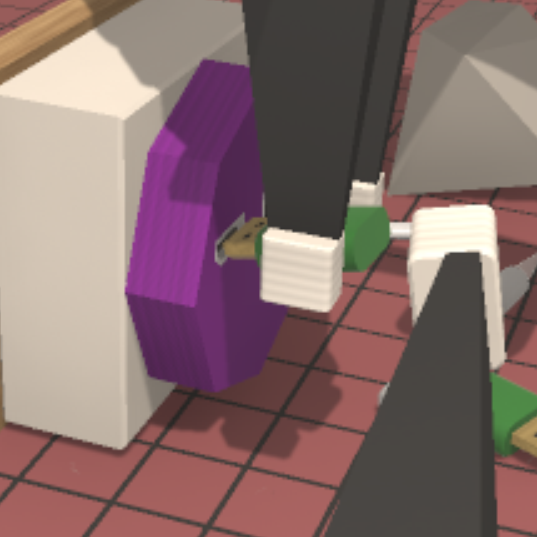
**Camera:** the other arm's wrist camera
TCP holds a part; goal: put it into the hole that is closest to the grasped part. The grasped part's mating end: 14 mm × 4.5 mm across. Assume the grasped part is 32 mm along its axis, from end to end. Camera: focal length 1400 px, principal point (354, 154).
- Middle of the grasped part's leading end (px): (239, 239)
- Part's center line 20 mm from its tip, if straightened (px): (324, 257)
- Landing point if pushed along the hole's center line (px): (230, 237)
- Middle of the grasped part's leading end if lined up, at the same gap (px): (239, 242)
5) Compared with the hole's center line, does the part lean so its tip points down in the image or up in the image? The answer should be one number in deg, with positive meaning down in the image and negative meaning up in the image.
10
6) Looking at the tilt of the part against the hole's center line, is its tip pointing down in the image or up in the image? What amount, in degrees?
10° down
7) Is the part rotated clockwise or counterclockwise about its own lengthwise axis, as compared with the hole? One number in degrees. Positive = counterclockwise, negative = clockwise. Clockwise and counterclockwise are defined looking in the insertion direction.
0
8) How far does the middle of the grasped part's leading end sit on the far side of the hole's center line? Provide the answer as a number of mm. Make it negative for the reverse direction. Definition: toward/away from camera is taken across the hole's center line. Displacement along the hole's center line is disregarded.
-0.5
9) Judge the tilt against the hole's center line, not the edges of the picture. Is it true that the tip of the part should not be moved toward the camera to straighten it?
No
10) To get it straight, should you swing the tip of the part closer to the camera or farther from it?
closer
